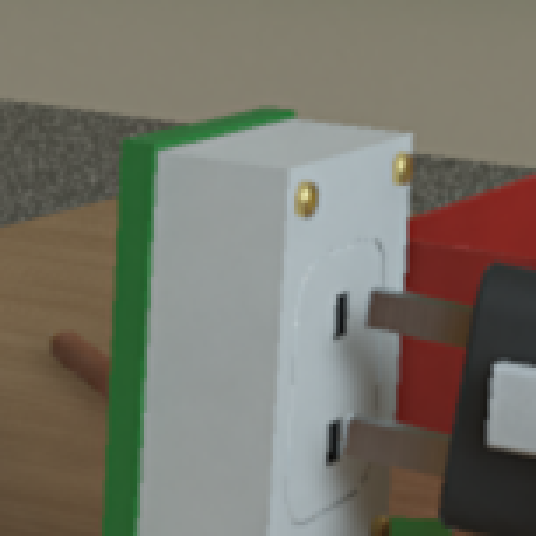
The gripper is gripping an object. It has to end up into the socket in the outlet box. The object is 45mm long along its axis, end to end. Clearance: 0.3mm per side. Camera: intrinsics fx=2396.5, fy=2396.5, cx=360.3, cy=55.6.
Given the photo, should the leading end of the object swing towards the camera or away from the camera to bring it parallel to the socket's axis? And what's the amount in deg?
Away, 12°

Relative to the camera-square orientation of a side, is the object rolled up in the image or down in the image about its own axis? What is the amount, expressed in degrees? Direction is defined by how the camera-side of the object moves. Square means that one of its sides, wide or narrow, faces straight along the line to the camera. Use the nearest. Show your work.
Across its leading end, its midline runs from (342, 451) to (370, 287)
Square to the camera, that would run from (338, 454) to (374, 286)
So it's rolled about 14° down in the image
=> Down, 14°

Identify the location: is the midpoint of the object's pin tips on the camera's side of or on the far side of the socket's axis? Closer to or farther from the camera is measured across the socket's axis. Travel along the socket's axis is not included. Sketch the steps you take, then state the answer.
Leading end at (356, 369), socket at (337, 378)
Gap along the axis ≈ 5.8 mm
Pushed straight in, it lands at (324, 364)
Its miss has a component of 14.8 px towards the camera
Scale that way ≈ 2.32 px/mm
Offset = 14.8 / 2.32 = 6.4 mm
=> Camera's side

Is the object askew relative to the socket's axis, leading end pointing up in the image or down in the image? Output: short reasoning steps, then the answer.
Leading end at (356, 369)
20 mm back along its center line: (473, 395)
If it were straight, that would be at (468, 388)
The difference has a component of 6.0 px down in the image
At about 6.16 px/mm, that's 6.0 / 6.16 = 1.0 mm
Its back end leans asin(1.0 / 20) = 3° that way, so its leading end points up in the image
=> Up

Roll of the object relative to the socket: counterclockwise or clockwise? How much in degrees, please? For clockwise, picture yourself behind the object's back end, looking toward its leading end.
Clockwise, 2°

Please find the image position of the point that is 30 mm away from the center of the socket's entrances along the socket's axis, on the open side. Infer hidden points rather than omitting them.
(503, 407)
